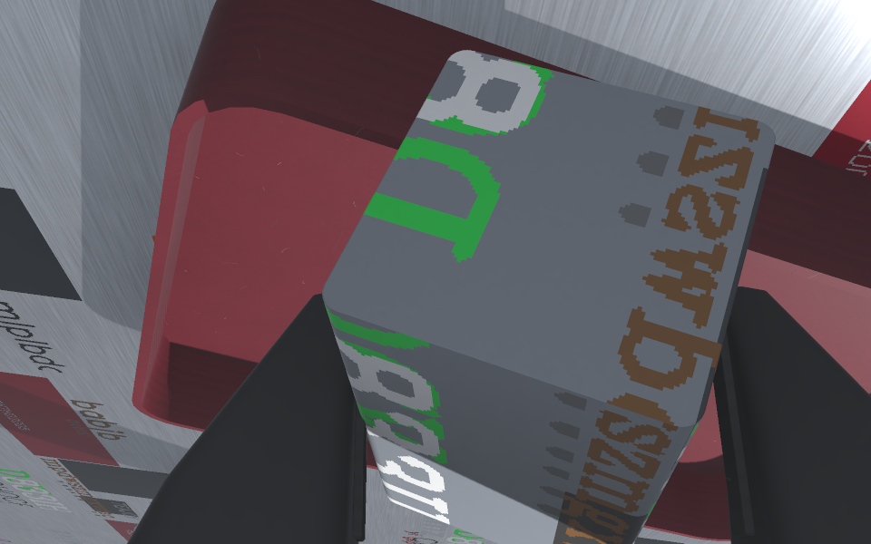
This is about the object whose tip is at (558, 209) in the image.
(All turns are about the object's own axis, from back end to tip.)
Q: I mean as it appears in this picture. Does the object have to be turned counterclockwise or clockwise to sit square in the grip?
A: counterclockwise
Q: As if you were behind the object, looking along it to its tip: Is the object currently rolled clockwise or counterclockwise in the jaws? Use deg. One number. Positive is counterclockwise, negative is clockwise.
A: +23
